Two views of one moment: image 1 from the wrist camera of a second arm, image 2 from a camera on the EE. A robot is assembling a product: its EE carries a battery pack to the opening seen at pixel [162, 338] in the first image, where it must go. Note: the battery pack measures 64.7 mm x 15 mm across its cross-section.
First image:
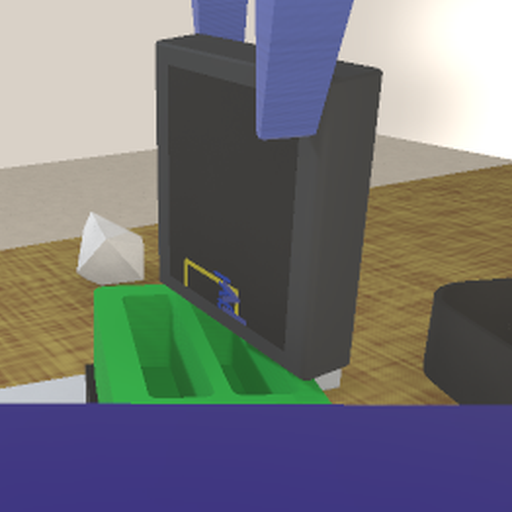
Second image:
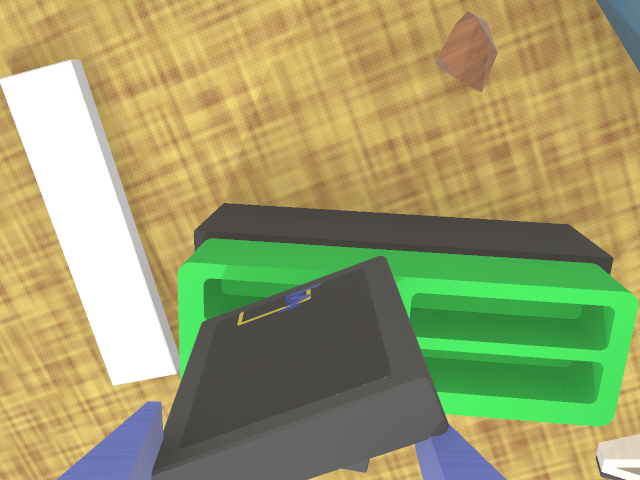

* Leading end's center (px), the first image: (243, 318)
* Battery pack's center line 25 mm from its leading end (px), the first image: (247, 233)
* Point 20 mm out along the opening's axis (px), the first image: (163, 270)
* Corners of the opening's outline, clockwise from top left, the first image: (121, 295), (171, 294), (216, 396), (149, 398)
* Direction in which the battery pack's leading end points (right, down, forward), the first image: [0.08, 0.89, 0.46]
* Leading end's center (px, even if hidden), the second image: (298, 307)
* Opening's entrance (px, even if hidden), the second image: (297, 360)
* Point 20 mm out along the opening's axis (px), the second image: (290, 391)
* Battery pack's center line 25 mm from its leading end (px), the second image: (298, 346)
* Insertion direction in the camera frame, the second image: [0.07, -0.28, 0.96]
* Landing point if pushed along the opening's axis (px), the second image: (300, 301)
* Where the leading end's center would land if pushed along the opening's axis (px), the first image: (242, 336)
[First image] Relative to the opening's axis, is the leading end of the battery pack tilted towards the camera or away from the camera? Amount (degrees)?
6.4° away
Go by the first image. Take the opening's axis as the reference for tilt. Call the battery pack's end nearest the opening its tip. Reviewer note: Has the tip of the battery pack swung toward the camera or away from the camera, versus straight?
The tip has swung 6.4° away from the camera.
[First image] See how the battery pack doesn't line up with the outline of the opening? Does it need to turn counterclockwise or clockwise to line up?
clockwise
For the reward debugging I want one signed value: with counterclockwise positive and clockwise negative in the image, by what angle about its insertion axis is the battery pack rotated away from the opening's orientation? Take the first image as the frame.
24.0°
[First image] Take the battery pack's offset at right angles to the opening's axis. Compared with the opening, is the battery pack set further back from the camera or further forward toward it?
Further back
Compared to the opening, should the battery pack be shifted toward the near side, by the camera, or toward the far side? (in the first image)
Toward the near side, 4 mm.
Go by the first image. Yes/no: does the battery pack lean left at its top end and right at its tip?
yes
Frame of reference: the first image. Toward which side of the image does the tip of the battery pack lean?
Right
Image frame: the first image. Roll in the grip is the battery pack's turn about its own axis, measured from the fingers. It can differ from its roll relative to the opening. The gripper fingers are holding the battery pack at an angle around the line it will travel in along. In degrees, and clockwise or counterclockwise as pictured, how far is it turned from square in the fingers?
24.0 degrees, counterclockwise
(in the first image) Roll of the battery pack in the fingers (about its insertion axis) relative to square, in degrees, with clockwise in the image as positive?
-24.0°
